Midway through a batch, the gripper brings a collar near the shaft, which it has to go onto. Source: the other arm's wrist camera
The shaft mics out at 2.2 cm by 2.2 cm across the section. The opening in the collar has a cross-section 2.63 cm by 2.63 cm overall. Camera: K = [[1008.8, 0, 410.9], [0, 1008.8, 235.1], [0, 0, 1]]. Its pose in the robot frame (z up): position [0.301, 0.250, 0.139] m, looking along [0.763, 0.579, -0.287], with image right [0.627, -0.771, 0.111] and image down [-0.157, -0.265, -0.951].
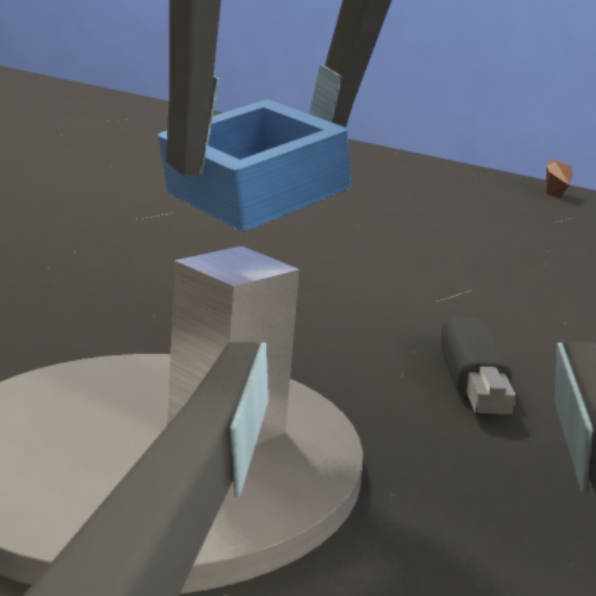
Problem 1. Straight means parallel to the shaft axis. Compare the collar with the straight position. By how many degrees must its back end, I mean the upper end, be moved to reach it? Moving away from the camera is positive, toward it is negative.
+9°
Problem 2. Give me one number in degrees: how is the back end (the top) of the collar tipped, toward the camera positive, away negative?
+9°
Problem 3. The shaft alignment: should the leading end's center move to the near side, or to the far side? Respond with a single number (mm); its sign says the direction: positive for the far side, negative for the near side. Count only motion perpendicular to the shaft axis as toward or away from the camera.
-16.0
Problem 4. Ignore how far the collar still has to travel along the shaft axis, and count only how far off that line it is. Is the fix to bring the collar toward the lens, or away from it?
Toward the lens, 16.0 mm.
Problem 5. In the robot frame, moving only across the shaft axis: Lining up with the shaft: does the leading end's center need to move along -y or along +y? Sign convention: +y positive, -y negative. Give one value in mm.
-8.8
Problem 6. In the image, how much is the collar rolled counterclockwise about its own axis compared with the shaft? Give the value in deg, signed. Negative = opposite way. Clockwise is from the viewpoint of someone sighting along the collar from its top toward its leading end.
-7
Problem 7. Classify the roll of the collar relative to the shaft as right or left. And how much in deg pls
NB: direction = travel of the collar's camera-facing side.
left, 7 degrees
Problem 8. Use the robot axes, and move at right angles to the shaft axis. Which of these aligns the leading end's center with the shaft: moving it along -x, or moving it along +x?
-x
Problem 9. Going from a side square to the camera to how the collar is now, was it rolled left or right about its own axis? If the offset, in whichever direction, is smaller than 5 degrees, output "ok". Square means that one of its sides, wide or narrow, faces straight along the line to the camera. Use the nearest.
right
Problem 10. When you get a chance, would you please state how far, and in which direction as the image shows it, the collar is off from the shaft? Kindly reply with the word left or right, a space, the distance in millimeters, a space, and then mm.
right 4.2 mm
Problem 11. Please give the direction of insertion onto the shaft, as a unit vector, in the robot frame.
[0.00, 0.00, -1.00]
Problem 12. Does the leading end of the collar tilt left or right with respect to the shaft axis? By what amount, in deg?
right, 10 degrees
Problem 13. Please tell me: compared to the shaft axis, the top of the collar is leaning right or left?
left
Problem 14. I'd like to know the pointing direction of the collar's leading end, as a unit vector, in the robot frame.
[0.23, 0.00, -0.97]
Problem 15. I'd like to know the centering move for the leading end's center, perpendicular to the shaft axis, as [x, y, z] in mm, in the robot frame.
[-14.0, -8.8, 0.0]
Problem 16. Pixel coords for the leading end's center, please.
[259, 189]
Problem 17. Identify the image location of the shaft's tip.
[237, 264]
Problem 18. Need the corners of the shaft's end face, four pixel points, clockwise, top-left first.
[174, 260], [241, 245], [299, 269], [233, 286]
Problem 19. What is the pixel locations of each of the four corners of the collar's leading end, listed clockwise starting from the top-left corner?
[164, 192], [272, 153], [354, 187], [242, 233]
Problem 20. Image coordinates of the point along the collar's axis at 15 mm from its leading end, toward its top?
[253, 136]
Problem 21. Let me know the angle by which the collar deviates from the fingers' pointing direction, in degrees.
16 degrees
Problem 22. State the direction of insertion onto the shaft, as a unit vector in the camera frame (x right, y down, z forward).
[-0.11, 0.95, 0.29]
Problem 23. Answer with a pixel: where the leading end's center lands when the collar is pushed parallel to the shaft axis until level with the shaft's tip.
[255, 246]
